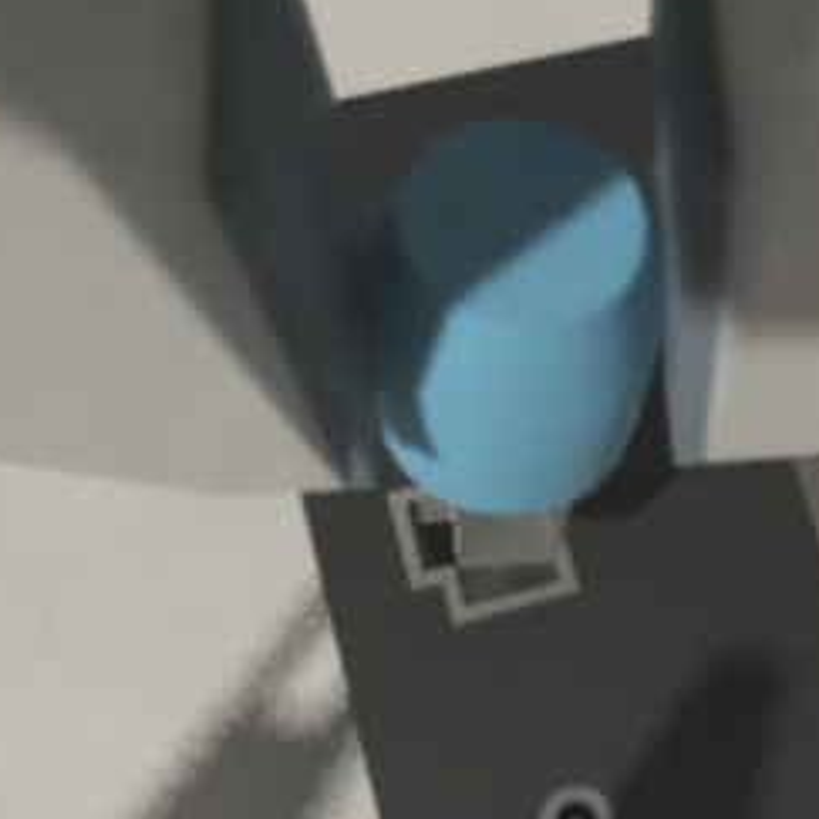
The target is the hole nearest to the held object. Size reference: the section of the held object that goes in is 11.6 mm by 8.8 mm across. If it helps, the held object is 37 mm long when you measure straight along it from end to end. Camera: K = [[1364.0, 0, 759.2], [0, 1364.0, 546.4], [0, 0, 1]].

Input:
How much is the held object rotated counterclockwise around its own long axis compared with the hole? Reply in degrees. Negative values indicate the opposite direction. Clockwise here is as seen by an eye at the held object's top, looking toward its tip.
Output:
-11
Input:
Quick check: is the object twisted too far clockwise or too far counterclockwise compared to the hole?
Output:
clockwise
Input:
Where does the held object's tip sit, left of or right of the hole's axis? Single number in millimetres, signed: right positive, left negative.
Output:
+1
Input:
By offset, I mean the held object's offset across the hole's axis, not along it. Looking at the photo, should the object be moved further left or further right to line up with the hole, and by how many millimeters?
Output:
Further left, 1 mm
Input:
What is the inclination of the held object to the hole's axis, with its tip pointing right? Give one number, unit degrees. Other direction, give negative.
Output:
-6
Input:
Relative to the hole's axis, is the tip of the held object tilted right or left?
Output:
left
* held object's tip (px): (501, 484)
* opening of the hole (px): (492, 517)
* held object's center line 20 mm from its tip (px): (511, 371)
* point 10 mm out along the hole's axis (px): (478, 474)
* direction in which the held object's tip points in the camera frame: [-0.20, 0.27, 0.94]
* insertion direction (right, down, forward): [-0.10, 0.27, 0.96]
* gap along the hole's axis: 7 mm
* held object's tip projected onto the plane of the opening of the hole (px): (510, 515)
